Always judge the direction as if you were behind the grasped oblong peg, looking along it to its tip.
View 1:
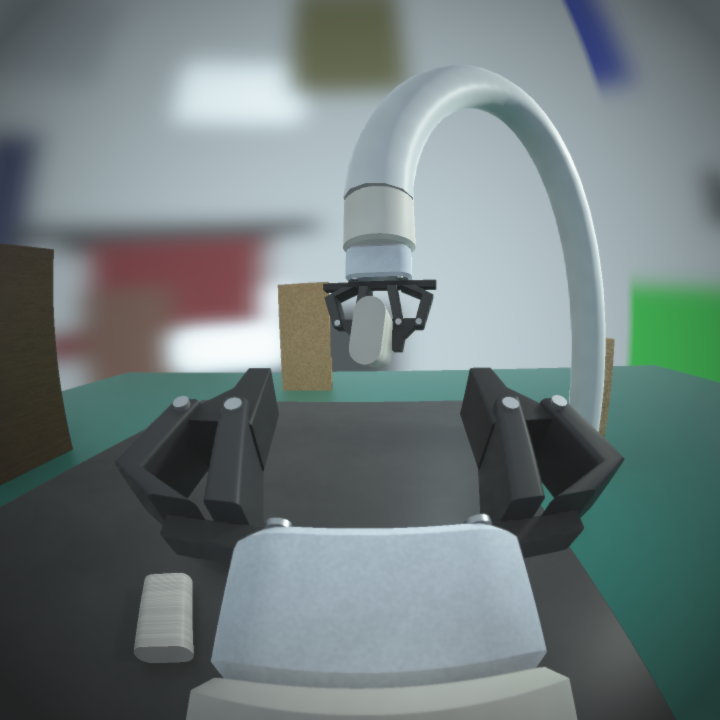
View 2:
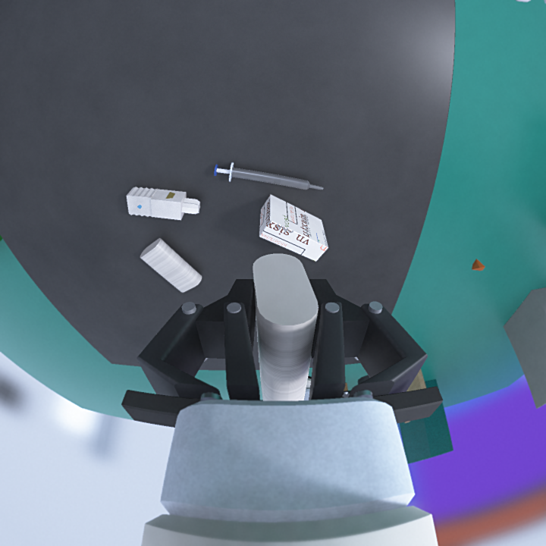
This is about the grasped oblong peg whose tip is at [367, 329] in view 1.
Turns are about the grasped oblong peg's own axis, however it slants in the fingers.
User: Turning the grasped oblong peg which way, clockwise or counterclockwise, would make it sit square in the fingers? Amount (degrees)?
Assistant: clockwise, 7 deg

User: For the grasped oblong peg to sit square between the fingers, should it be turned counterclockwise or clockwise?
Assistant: clockwise
